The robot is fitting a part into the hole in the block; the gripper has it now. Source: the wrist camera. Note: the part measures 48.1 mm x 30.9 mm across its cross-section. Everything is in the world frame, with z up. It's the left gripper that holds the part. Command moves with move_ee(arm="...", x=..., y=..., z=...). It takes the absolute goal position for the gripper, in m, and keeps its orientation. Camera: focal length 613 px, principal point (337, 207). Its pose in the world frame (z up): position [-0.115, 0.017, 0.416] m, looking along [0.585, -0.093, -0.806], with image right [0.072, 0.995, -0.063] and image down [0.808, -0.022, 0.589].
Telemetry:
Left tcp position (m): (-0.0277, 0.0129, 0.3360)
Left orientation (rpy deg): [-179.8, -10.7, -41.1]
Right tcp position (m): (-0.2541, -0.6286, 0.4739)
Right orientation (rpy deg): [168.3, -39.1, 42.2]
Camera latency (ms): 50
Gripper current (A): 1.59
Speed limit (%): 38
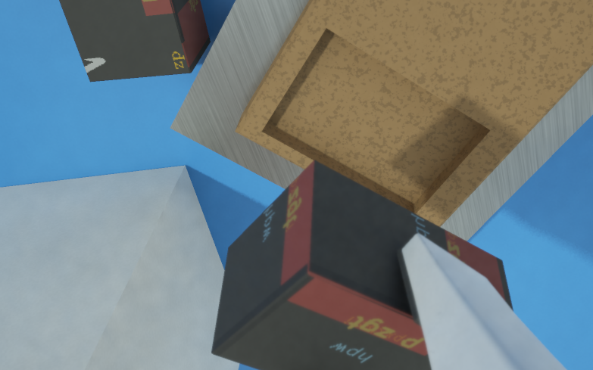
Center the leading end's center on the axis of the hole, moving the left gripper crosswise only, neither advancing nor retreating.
move_ee(arm="left", x=-0.0270, y=0.0138, z=0.3360)

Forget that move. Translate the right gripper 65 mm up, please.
move_ee(arm="right", x=-0.2541, y=-0.6286, z=0.5389)
